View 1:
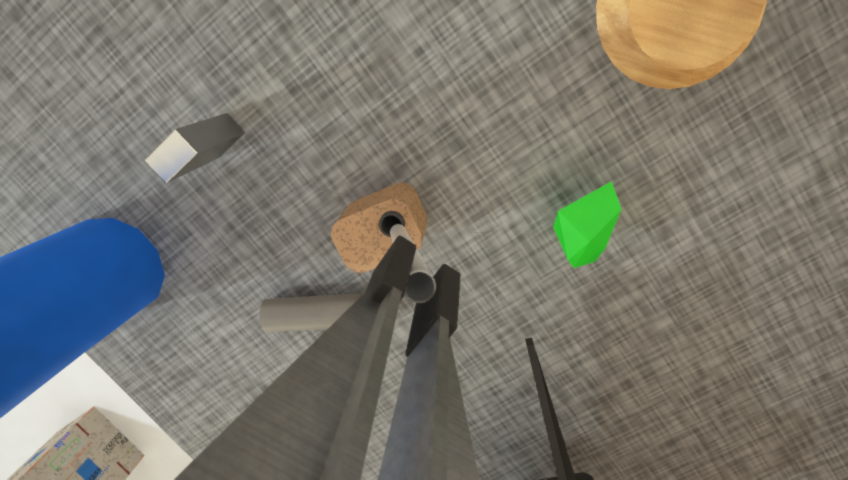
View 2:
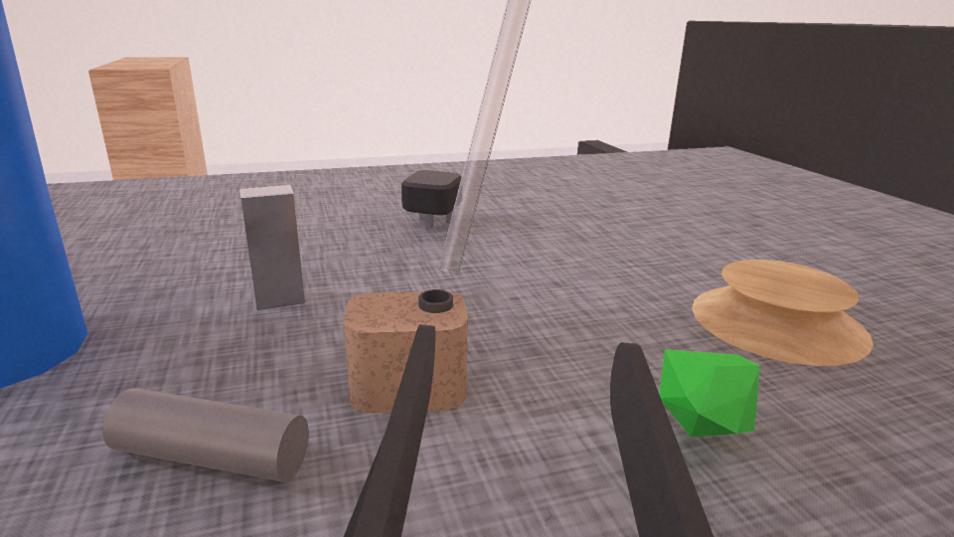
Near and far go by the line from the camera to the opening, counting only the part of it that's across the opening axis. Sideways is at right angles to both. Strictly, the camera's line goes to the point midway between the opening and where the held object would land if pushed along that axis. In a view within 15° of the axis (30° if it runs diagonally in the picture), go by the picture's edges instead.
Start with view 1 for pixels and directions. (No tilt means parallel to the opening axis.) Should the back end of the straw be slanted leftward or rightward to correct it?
It should be slanted leftward.

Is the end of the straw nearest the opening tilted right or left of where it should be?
left

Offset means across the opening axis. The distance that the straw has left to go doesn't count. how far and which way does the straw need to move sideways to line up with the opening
5 mm left

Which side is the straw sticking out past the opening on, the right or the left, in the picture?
right

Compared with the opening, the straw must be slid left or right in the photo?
Left

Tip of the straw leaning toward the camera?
No

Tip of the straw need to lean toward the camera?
Yes

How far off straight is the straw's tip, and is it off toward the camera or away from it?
17°, away from the camera

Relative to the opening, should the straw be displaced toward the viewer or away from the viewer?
Away from the viewer
